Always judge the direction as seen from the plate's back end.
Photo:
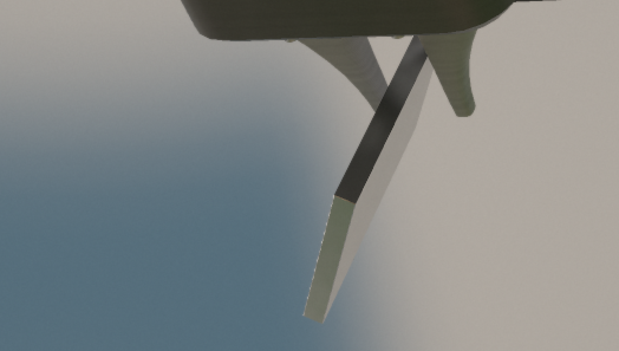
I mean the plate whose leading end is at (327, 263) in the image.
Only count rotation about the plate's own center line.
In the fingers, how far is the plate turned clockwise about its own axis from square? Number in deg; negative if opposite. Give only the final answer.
-31
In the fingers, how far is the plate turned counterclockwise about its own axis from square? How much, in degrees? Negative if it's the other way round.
31
